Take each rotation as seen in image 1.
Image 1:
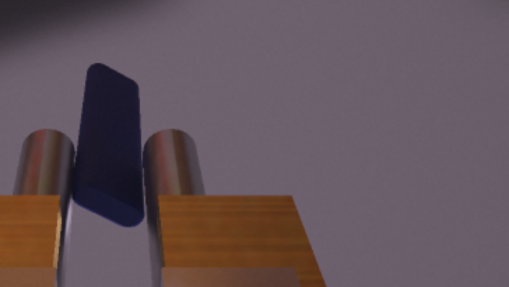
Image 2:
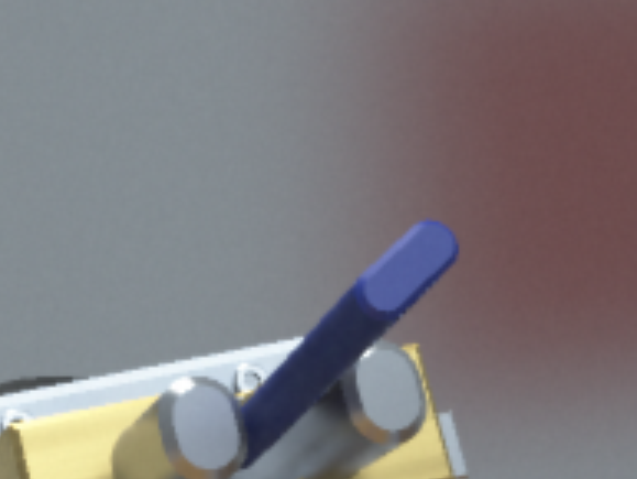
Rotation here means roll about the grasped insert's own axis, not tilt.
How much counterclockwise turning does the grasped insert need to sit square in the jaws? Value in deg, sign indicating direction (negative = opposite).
30
